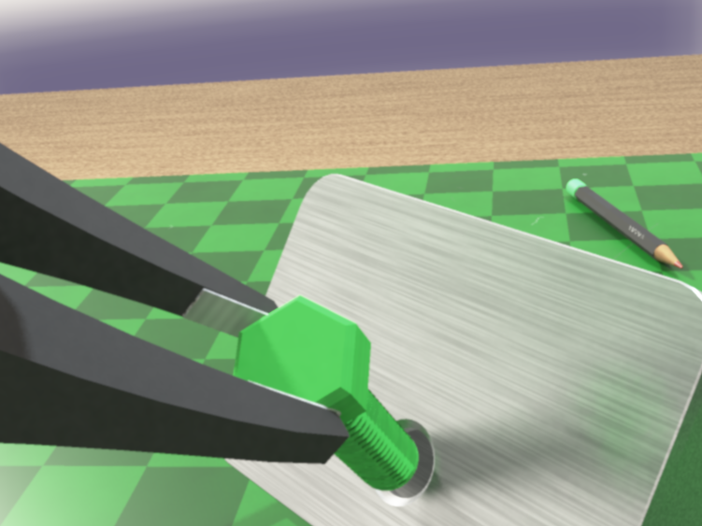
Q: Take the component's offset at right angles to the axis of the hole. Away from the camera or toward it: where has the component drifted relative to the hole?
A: Toward it

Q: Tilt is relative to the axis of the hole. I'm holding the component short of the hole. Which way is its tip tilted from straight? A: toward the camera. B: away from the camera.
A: B

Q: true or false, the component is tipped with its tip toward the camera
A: false

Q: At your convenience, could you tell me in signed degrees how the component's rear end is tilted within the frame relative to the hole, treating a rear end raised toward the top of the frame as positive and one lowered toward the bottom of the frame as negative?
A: +14°
